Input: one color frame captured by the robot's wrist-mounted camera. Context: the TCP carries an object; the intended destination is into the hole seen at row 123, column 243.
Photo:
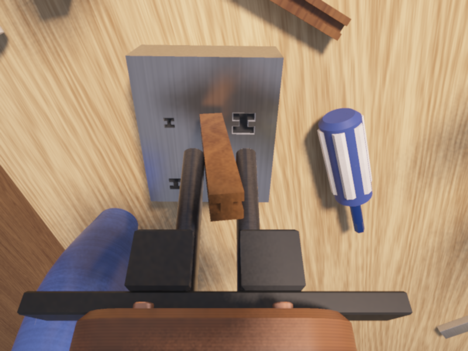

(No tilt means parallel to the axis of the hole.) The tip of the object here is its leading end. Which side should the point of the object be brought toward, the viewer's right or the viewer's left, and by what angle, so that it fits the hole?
The viewer's right, 8°
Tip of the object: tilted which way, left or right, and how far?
8° to the left
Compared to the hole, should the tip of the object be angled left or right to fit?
Right.
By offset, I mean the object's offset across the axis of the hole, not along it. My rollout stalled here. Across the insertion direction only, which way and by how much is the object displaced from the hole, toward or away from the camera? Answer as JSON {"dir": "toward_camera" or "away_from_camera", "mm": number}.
{"dir": "toward_camera", "mm": 2}
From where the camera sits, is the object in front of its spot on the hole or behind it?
in front
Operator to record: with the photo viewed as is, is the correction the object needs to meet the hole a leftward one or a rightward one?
Rightward
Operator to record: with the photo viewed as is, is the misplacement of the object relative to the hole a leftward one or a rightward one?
Leftward
